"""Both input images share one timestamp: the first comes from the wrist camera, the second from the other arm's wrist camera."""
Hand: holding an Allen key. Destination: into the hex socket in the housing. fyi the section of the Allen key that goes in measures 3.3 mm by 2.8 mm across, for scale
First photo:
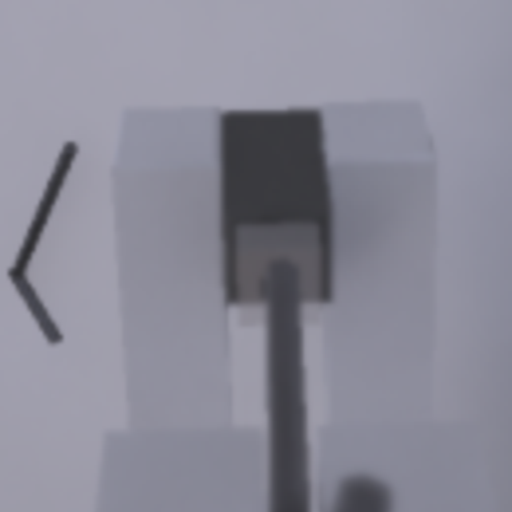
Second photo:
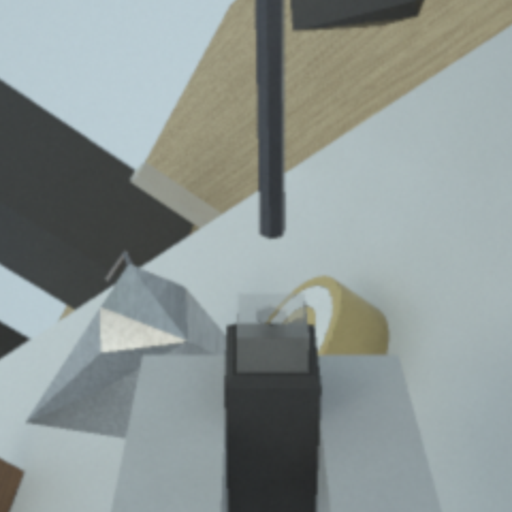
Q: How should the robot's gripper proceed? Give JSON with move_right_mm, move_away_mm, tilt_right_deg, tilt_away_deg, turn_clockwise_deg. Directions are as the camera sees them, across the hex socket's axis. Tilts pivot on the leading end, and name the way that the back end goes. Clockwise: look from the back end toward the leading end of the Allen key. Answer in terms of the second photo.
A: {"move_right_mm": 0.0, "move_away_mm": -6.5, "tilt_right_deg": 1, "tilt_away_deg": -1, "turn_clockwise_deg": -13}
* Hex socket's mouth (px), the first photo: [279, 288]
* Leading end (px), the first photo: [282, 271]
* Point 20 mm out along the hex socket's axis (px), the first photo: [286, 418]
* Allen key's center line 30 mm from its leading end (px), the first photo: [288, 485]
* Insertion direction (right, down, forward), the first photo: [-0.01, -0.45, 0.89]
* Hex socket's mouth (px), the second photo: [272, 314]
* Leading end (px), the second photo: [272, 233]
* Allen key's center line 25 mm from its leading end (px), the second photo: [270, 28]
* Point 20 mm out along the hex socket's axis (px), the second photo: [273, 159]
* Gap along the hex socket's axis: 7.0 mm
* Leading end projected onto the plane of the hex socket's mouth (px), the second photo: [272, 282]
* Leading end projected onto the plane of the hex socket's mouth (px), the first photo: [279, 230]
